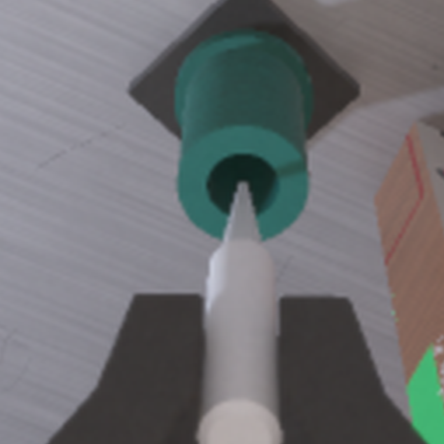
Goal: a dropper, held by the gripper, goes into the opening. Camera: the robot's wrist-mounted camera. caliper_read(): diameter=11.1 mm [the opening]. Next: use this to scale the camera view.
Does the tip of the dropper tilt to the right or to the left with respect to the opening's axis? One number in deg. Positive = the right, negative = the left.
0
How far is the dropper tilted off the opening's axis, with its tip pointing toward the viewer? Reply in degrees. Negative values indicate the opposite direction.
-7
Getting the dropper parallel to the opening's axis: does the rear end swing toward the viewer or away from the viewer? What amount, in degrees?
7 degrees away
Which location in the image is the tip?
(242, 185)
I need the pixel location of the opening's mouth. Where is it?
(242, 185)
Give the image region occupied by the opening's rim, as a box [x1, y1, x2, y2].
[206, 153, 279, 217]
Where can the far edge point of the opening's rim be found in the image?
(242, 218)
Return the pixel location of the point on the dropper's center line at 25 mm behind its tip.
(242, 248)
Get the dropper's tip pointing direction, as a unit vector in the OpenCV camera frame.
[0.03, -0.31, 0.95]
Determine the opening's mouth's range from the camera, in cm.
21.0 cm
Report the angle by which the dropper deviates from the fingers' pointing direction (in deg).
0
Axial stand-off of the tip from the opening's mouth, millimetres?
0.2 mm
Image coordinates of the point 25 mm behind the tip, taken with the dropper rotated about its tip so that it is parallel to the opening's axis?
(242, 269)
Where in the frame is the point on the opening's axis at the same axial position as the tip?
(242, 186)
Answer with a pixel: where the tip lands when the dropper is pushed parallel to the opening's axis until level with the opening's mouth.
(242, 185)
